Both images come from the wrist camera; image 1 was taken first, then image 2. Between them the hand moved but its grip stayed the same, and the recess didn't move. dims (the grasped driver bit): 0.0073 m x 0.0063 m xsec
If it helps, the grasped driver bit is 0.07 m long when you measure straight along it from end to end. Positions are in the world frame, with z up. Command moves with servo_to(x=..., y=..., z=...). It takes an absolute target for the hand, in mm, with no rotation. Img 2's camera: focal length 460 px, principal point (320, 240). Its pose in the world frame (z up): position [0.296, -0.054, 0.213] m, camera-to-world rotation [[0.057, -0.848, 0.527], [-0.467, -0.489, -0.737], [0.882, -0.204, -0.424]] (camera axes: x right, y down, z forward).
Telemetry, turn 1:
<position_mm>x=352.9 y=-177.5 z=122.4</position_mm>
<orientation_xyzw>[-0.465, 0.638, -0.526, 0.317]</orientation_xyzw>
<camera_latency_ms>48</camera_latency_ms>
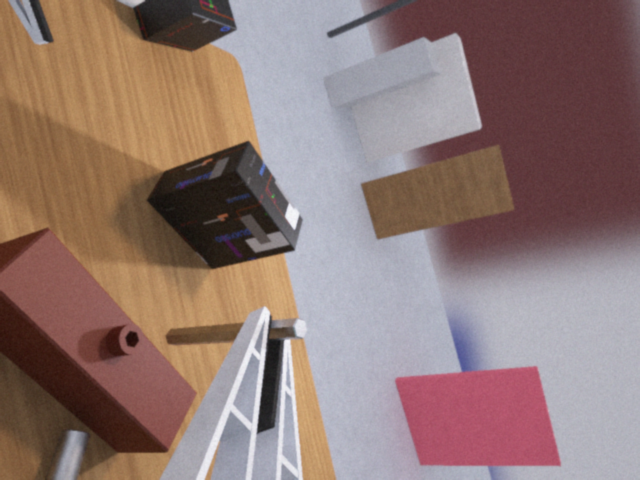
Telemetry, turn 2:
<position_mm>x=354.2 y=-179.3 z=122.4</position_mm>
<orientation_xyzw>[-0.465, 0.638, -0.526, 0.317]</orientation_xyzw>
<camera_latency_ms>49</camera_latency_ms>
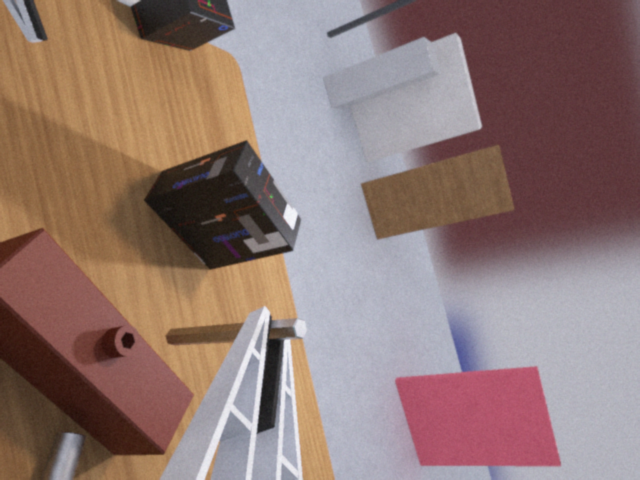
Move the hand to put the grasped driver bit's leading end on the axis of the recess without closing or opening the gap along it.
servo_to(x=355.3, y=-178.2, z=122.4)

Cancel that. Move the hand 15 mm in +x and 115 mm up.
servo_to(x=369.2, y=-179.3, z=237.4)
